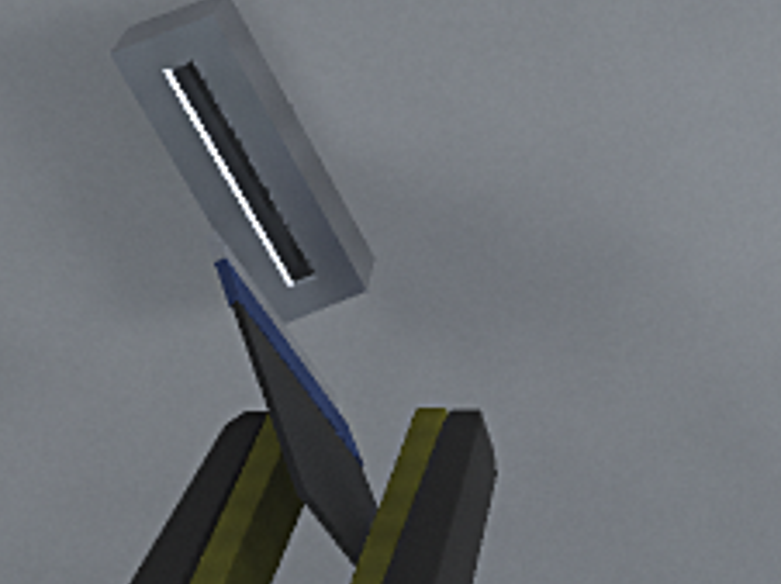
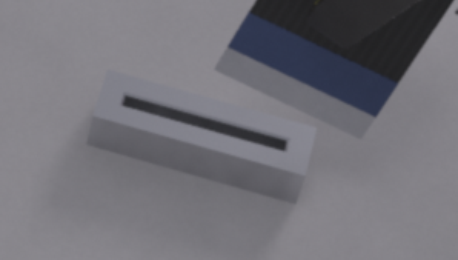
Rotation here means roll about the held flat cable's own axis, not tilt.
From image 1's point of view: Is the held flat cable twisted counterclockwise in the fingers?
Yes

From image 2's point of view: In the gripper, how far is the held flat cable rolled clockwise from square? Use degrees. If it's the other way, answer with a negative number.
-14
